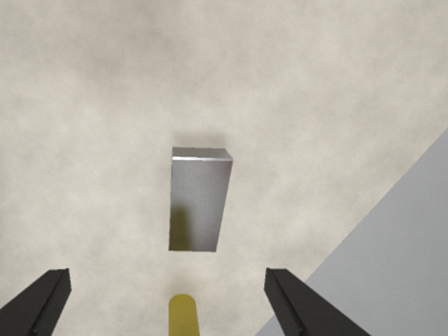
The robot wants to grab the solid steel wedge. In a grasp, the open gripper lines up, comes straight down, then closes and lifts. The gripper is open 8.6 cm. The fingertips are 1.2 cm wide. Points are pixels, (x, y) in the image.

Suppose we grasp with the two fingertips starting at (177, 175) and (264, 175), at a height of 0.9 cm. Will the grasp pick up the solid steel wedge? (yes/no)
no
